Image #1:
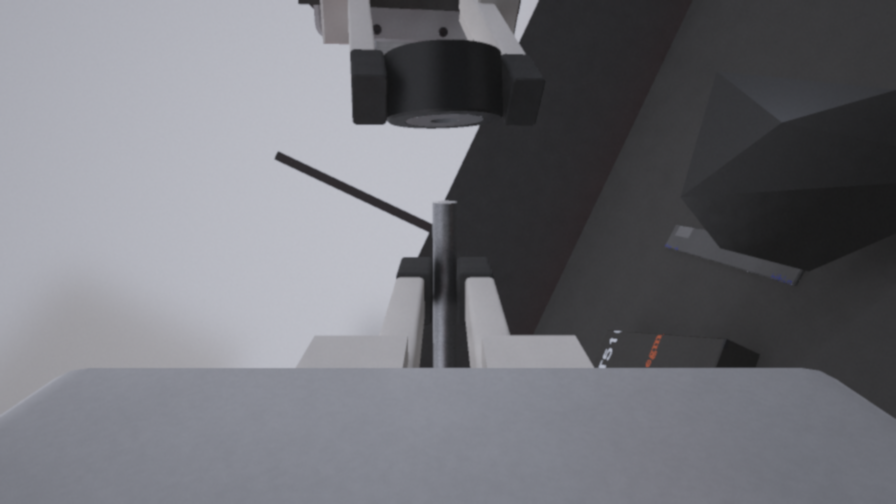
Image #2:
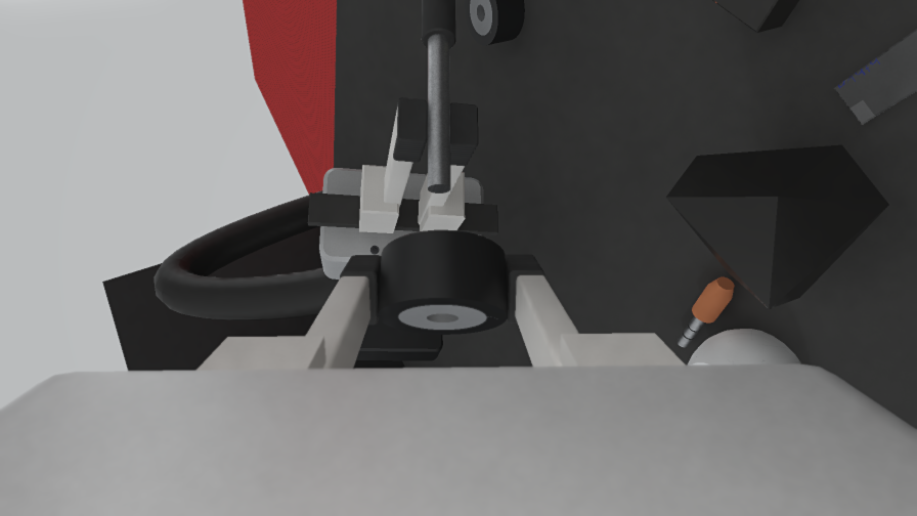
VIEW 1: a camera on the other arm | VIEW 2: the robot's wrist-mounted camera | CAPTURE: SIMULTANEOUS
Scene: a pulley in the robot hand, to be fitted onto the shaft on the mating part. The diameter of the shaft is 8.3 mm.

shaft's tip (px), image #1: (444, 202)
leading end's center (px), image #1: (444, 120)
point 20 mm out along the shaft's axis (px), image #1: (444, 141)
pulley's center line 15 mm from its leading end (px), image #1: (443, 76)
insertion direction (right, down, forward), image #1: [0.00, 0.98, 0.20]
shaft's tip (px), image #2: (439, 188)
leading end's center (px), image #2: (443, 255)
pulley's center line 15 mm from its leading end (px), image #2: (442, 299)
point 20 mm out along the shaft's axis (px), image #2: (439, 242)
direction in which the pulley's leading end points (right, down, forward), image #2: [0.00, -0.92, 0.40]
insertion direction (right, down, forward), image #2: [-0.01, -0.96, 0.29]
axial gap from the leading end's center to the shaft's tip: 27.0 mm
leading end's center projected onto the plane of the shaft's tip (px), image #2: (443, 179)
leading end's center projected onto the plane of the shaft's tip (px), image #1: (444, 199)
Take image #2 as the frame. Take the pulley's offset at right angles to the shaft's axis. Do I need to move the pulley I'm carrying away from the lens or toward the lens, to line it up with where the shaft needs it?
I need to move it away from the lens.
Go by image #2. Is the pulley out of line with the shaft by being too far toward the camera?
Yes
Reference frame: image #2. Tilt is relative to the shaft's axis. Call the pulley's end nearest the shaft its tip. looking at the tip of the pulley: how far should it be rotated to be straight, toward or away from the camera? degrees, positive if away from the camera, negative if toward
-6°
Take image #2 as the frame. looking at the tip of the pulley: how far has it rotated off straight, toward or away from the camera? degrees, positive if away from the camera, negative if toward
+6°
